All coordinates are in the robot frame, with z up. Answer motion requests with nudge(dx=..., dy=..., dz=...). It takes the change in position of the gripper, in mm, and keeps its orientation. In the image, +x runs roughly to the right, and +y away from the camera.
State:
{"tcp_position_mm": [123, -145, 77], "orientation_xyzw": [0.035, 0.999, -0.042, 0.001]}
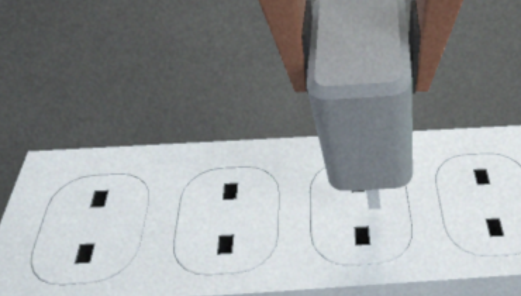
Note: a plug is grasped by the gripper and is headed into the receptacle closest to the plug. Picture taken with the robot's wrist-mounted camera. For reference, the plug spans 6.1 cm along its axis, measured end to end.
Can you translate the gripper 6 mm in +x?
nudge(dx=6, dy=0, dz=0)
